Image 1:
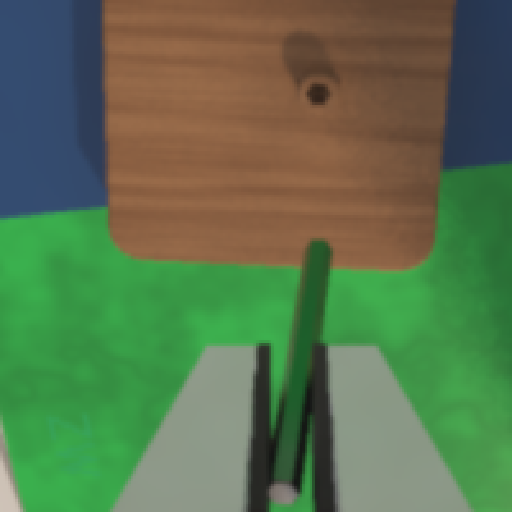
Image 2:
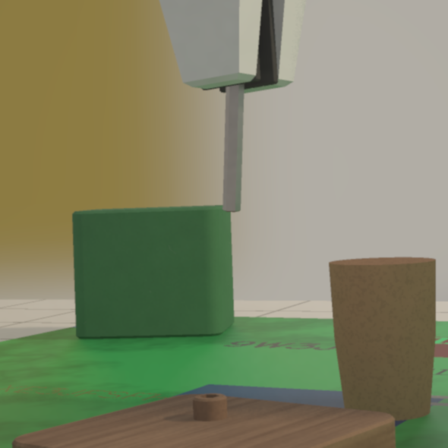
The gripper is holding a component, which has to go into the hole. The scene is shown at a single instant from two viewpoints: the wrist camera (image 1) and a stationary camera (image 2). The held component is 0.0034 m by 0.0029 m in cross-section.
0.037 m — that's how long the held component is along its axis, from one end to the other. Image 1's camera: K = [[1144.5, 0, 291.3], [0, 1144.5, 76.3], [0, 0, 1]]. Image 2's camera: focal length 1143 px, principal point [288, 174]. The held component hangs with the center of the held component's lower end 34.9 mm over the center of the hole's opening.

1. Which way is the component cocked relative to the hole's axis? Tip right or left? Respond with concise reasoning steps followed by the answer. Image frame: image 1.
Tip at [318, 248]
30 mm back along its center line: [291, 435]
If it were straight, that would be at [315, 402]
The difference has a component of 22.9 px left
At about 10.48 px/mm, that's 22.9 / 10.48 = 2.2 mm
Its back end leans asin(2.2 / 30) = 4° that way, so its tip points right
Answer: Right

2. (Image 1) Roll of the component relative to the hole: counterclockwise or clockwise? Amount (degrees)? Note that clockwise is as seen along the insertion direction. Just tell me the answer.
2° counterclockwise

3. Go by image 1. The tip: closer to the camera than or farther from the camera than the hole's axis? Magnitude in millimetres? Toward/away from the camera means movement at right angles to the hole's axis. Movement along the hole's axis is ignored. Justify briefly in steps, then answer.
Image 1: tip at [318, 248], hole at [318, 94]
Image 2: tip at [231, 210], hole at [209, 396]
Let g be the gap along the axis, d the offset away from image 1's camera, and s the offset to the right in image 1
s ≈ 0.7 mm
In image 1 it looks 18.4 mm out along the axis: 0.36 g + 0.93 d - 0.01 s = 18.4
In image 2 it looks 33.7 mm out along the axis: 0.98 g - 0.11 d + 0.14 s = 33.7
Solving: g = 35.0 mm, d = 6.2 mm
Answer: 6.2 mm farther

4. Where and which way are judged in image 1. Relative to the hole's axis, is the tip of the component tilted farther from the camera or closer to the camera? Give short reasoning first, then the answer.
If it were straight, the component would be seen about 29° from end-on
It's seen about 37° from end-on
Its back end leans 37 - 29 = 8° farther from the camera, so its tip points closer to the camera
Answer: Closer

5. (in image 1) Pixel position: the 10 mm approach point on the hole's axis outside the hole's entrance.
[317, 120]

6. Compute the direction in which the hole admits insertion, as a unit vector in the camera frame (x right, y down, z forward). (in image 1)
[0.03, -0.35, 0.94]

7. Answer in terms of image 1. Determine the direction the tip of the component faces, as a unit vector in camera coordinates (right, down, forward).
[0.11, -0.47, 0.88]

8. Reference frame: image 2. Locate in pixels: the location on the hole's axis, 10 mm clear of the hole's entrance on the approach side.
[207, 343]

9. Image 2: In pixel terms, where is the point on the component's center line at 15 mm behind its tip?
[233, 130]

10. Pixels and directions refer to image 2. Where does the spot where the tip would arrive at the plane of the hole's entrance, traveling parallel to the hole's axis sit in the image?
[238, 398]

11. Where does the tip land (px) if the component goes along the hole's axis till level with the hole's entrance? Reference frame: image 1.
[321, 133]
